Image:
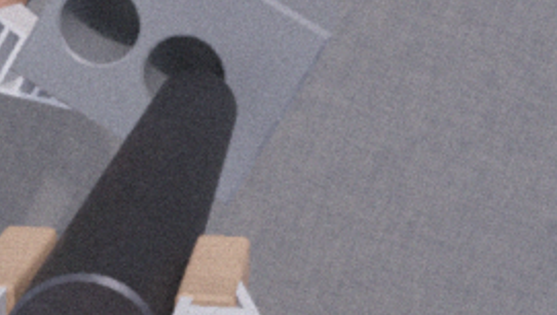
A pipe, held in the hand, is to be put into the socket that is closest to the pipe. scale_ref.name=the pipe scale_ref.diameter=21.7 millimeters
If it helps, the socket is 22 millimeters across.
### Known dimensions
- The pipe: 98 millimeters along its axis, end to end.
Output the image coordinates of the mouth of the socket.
x=183, y=77
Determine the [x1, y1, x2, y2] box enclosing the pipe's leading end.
[152, 69, 236, 154]
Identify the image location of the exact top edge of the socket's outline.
x=182, y=36
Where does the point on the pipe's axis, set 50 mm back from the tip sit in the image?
x=155, y=196
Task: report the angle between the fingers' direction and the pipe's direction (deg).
3 deg
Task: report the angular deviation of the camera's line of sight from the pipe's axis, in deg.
19 deg
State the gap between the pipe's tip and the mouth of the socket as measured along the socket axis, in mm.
7.2 mm
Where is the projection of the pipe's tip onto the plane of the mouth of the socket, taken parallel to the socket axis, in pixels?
x=201, y=100
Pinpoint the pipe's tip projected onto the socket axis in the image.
x=175, y=87
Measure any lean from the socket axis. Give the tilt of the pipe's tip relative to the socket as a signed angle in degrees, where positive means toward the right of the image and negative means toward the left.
-6°
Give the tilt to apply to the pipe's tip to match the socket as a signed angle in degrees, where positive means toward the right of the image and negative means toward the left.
+6°
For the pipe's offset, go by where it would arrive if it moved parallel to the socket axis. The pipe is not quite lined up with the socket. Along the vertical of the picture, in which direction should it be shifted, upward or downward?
Upward
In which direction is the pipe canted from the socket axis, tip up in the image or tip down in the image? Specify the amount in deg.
Down, 6 deg
